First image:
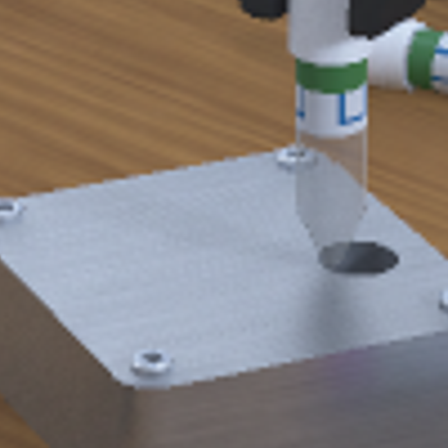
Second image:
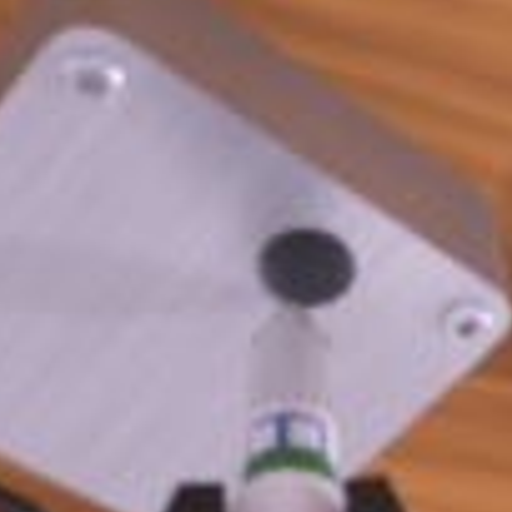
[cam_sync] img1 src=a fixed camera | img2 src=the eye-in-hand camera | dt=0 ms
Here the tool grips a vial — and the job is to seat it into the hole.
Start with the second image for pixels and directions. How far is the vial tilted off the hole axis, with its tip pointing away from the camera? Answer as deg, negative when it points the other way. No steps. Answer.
-2
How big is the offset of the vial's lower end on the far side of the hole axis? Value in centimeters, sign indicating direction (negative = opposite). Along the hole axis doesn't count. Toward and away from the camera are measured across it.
0.5
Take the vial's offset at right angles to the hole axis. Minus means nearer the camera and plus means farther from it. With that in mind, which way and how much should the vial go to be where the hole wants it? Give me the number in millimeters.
-5 mm
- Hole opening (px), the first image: (358, 258)
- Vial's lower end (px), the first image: (331, 262)
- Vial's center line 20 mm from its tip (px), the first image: (331, 134)
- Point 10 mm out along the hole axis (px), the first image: (359, 194)
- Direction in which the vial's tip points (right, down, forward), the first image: [0.00, 0.90, 0.43]
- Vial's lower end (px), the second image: (290, 307)
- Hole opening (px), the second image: (306, 268)
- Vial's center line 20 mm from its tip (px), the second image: (289, 422)
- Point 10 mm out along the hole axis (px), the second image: (307, 320)
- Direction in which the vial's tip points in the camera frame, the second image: [-0.10, -0.71, 0.70]
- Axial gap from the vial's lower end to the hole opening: 0.1 cm
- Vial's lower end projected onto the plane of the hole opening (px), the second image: (290, 302)
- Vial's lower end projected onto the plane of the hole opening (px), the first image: (331, 269)
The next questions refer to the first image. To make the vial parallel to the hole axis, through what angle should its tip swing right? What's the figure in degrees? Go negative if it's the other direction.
-1
